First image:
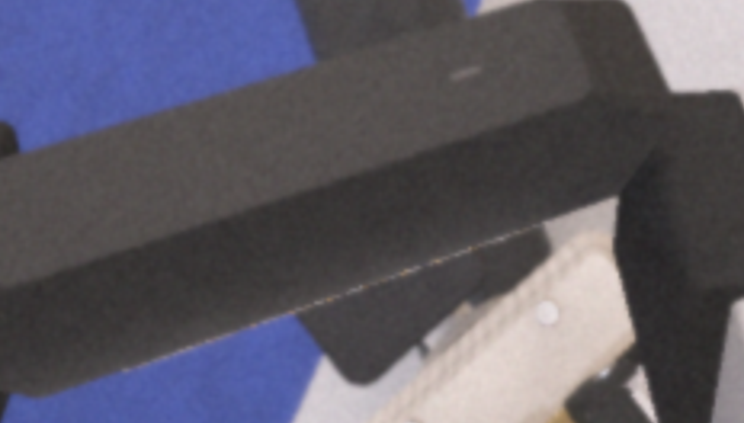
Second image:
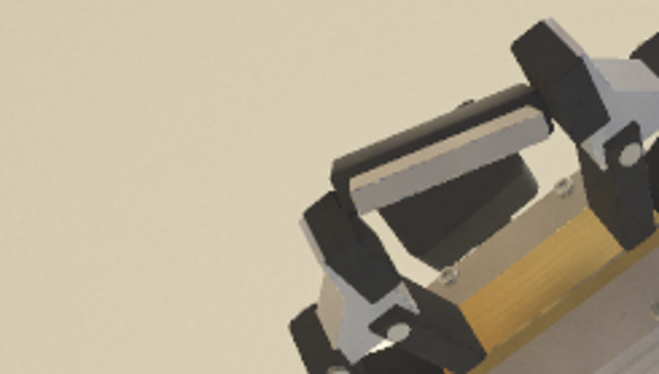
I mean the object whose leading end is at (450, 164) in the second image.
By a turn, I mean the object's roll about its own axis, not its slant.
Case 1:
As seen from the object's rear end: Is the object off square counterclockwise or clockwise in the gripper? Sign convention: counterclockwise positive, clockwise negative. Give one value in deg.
15.6

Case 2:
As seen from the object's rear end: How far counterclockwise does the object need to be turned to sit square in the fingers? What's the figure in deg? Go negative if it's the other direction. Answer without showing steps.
-15.6

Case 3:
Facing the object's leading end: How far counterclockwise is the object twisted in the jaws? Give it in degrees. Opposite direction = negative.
-15.6

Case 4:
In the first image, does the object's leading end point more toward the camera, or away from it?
away
